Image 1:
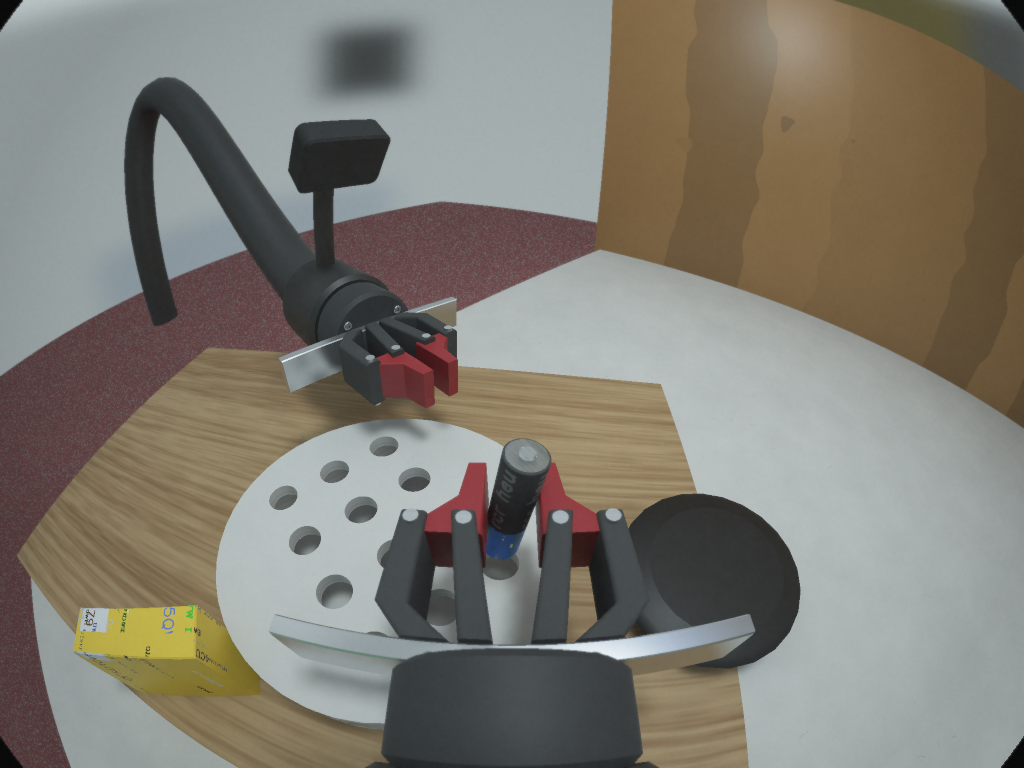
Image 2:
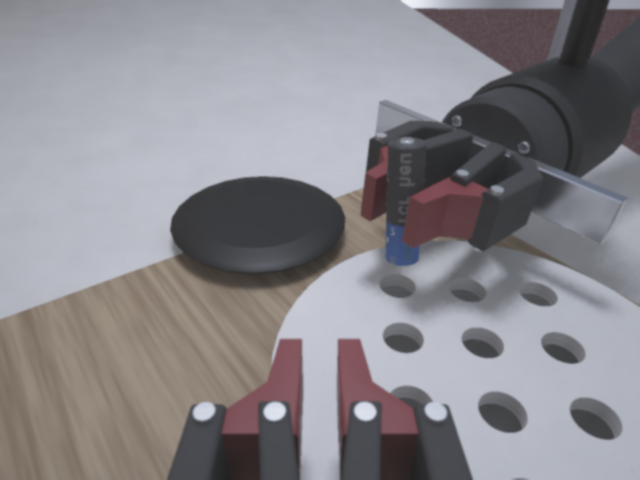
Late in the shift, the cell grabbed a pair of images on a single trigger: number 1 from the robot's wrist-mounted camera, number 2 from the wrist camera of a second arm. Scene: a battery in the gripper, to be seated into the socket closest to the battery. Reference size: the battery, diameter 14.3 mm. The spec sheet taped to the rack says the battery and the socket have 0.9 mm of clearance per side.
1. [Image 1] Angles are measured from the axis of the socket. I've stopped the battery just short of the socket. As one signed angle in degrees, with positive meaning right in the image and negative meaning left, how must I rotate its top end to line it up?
-8°
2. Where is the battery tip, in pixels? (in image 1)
[499, 543]
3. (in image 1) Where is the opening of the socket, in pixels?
[499, 563]
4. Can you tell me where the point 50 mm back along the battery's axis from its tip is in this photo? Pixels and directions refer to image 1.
[527, 455]
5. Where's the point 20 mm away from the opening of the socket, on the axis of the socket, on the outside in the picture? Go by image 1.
[500, 537]
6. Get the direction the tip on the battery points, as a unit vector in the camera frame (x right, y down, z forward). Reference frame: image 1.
[-0.18, 0.79, 0.58]
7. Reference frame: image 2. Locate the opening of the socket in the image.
[397, 285]
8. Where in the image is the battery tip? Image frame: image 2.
[402, 258]
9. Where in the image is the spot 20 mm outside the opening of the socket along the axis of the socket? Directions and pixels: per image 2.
[403, 249]
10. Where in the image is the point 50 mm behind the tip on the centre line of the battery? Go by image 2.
[407, 142]
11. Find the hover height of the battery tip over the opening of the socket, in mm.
15.5 mm
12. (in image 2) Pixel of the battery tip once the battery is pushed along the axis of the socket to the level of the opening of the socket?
[397, 285]
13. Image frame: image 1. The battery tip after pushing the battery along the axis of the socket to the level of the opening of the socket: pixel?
[499, 563]
